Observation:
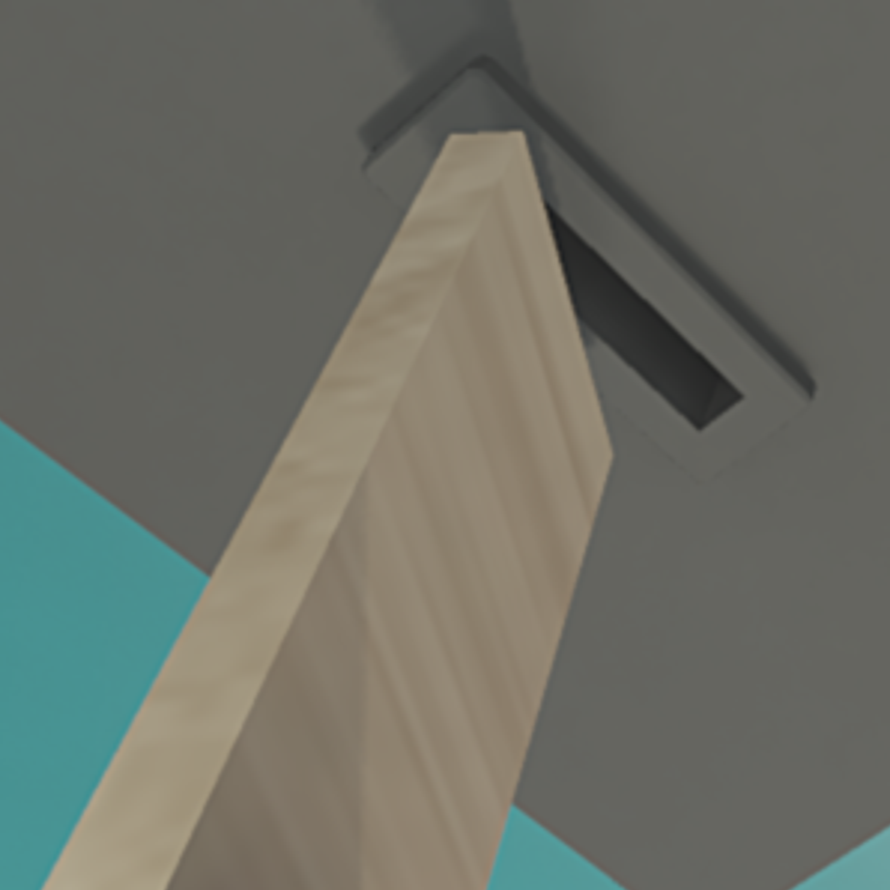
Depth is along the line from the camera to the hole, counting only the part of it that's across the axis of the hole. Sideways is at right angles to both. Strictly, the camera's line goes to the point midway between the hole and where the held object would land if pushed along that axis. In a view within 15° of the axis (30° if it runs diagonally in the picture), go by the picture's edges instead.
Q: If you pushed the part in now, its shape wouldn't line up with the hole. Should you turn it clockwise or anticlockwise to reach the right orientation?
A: Turn it anticlockwise.
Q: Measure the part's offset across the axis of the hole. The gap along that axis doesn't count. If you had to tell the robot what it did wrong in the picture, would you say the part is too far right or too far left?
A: I'd say it's too far left.
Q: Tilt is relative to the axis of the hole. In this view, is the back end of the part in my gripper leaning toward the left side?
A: No
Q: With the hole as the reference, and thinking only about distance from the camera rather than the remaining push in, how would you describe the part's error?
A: Closer to the camera than the target
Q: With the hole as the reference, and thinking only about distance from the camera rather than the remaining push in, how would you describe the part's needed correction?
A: Further from the camera
